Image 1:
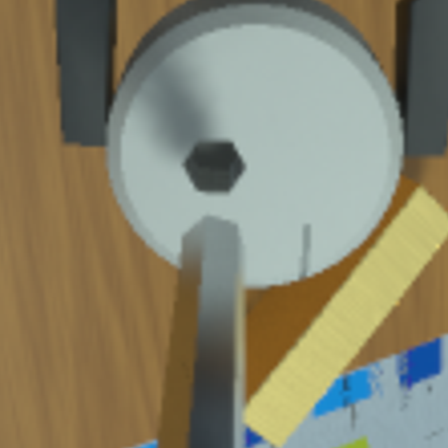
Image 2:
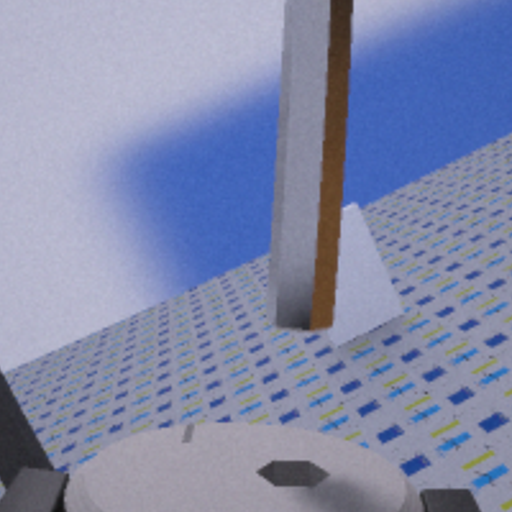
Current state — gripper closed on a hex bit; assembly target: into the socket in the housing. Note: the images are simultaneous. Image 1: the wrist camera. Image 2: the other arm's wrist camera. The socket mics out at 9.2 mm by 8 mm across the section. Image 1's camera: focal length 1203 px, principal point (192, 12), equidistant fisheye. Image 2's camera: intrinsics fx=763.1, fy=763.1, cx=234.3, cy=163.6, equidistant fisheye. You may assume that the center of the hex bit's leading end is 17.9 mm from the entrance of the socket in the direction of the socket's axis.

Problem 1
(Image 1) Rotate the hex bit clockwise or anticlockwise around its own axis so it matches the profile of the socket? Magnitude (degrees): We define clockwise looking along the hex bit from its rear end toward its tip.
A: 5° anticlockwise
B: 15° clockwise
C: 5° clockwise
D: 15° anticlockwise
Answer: D

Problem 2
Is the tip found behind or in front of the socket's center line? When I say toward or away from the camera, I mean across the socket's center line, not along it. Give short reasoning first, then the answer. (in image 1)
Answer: Image 1: tip at (214, 242), socket at (214, 166)
Image 2: tip at (298, 326), socket at (293, 473)
Let g be the gap along the axis, d the offset away from image 1's camera, and s the offset to the right in image 1
s ≈ 0.1 mm
In image 1 it looks 9.8 mm out along the axis: 0.35 g + 0.94 d = 9.8
In image 2 it looks 17.9 mm out along the axis: 0.91 g + 0.4 d - 0.03 s = 17.9
Solving: g = 18.0 mm, d = 3.7 mm
=> behind

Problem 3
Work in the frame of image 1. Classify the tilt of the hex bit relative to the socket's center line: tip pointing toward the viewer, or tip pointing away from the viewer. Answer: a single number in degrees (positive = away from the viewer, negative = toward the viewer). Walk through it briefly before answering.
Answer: If it were straight, the hex bit would be seen about 24° from end-on
It's seen about 24° from end-on
Its rear end leans 24 - 24 = 0°
=> 0
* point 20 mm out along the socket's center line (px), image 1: (213, 221)
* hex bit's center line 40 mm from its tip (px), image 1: (203, 403)
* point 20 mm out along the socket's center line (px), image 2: (303, 316)
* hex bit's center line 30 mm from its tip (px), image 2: (314, 79)
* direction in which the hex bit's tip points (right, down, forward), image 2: [-0.06, 1.00, 0.02]
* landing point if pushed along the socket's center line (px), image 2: (290, 461)
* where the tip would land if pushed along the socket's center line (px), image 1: (214, 191)
